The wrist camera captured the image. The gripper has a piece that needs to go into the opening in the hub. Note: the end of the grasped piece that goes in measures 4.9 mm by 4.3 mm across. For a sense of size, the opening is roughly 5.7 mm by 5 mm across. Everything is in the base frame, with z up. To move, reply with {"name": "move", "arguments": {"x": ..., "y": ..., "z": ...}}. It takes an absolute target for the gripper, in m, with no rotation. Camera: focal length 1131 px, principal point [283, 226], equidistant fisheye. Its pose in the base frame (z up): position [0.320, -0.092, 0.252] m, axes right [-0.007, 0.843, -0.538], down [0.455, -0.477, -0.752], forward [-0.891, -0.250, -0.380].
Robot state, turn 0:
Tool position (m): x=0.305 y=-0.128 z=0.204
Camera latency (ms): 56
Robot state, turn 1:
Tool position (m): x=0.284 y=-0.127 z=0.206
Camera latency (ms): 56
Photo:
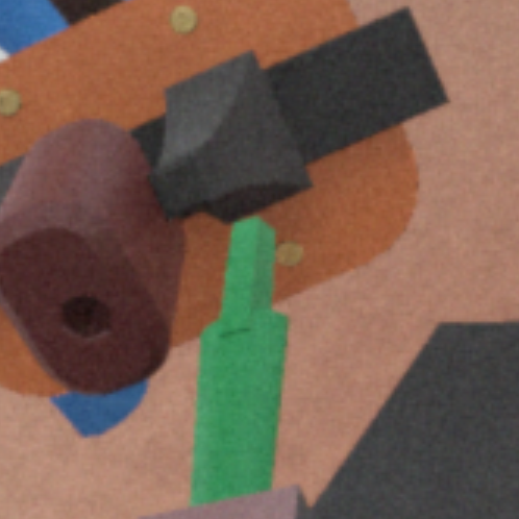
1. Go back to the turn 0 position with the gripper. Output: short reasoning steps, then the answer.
Now at x=0.284 y=-0.127 z=0.206
Move by x=0.021 y=-0.001 z=-0.002
x: 0.284 + 0.021 = 0.305
y: -0.127 - 0.001 = -0.128
z: 0.206 - 0.002 = 0.204
So: {"name": "move", "arguments": {"x": 0.305, "y": -0.128, "z": 0.204}}
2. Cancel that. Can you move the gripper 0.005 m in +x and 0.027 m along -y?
{"name": "move", "arguments": {"x": 0.289, "y": -0.154, "z": 0.206}}
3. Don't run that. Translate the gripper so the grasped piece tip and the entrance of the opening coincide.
{"name": "move", "arguments": {"x": 0.283, "y": -0.148, "z": 0.207}}
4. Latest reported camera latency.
56 ms
